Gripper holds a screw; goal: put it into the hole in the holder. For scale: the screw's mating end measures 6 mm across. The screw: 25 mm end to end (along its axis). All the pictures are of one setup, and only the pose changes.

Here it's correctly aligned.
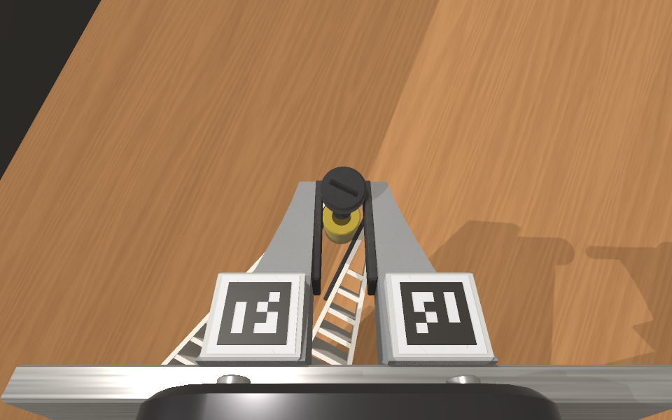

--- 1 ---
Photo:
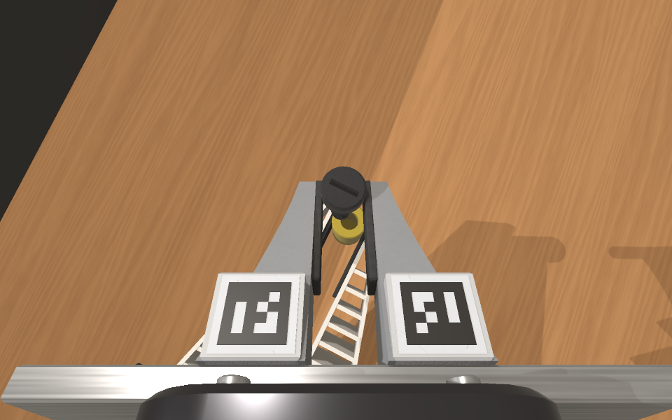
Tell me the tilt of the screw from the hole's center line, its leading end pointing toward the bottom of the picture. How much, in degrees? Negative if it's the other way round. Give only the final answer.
2
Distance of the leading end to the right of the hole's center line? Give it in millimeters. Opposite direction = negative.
-4
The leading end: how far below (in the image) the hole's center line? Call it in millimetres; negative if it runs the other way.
0
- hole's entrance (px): [349, 220]
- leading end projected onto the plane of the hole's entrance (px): [339, 221]
